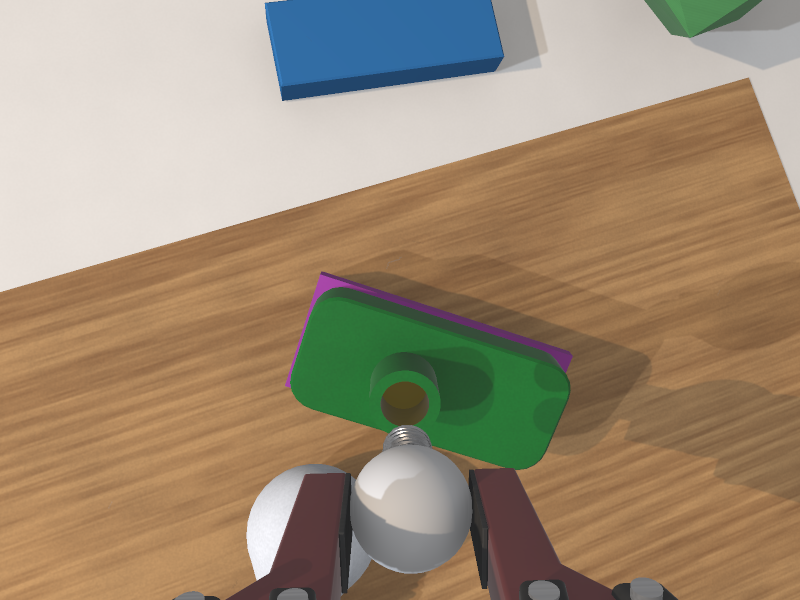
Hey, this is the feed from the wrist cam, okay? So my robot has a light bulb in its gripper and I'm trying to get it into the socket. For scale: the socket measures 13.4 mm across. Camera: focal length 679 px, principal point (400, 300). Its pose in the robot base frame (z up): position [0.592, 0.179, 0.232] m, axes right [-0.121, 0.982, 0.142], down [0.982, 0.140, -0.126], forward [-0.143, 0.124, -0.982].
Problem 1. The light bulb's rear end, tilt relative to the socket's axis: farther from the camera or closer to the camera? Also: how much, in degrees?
0°

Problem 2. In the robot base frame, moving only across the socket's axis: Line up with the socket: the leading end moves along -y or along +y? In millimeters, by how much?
0.1 mm -y

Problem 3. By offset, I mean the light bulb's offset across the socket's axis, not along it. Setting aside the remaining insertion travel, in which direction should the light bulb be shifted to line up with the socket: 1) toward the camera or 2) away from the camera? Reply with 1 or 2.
1

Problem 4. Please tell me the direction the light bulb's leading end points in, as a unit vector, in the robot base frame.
[-0.39, 0.07, -0.92]

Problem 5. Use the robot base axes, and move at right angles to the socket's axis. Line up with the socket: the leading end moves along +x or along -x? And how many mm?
0.7 mm -x

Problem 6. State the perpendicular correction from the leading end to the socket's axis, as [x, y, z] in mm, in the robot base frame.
[-0.7, -0.1, 0.3]

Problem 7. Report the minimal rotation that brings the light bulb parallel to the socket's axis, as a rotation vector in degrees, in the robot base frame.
[0, 0, 0]

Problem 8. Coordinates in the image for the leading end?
(407, 446)

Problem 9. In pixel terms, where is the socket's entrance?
(404, 404)

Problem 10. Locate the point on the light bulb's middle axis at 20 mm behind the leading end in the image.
(409, 489)

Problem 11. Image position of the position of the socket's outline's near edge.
(403, 381)

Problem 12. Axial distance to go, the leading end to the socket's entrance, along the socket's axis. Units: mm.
23.5 mm

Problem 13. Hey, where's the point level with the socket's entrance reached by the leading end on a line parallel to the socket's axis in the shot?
(404, 406)
